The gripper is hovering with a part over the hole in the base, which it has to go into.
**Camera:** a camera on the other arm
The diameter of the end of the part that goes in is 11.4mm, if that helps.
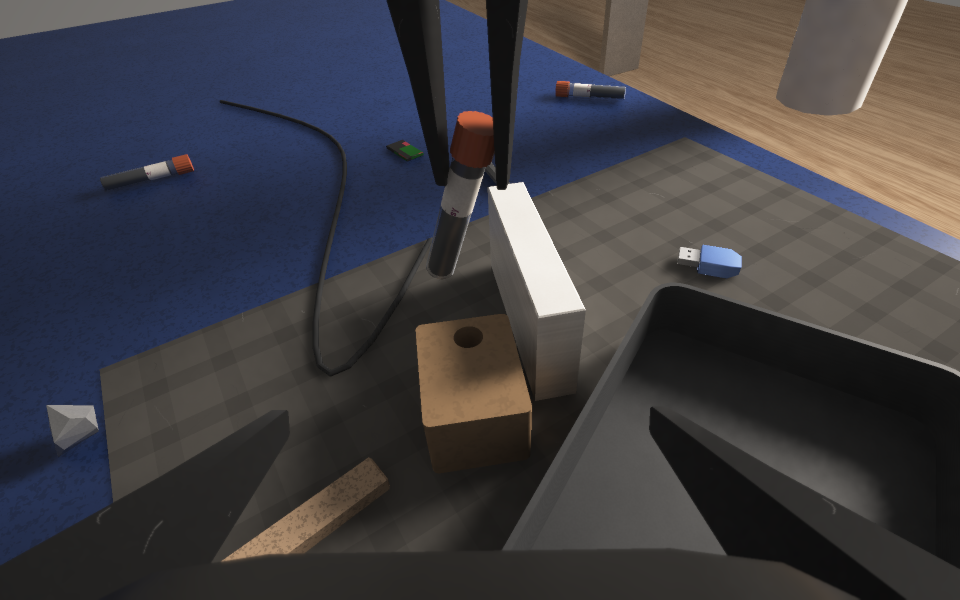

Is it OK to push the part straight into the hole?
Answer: Not yet. Tilt the part's tail end 17 degrees left and 7 degrees to the far side, pivoting on its tip. Move the part 8.9 mm right and 1.9 mm to the near side. Then push it straight in.
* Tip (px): (439, 269)
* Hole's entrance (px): (468, 336)
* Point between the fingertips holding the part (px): (473, 184)
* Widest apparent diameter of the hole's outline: 30 px
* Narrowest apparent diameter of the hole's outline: 21 px
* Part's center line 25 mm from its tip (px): (452, 222)
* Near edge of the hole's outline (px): (469, 347)
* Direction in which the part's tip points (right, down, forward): [-0.25, 0.66, 0.71]
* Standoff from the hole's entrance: 38.5 mm
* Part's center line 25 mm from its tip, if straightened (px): (432, 217)
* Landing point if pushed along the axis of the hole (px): (448, 336)
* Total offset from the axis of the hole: 9.1 mm
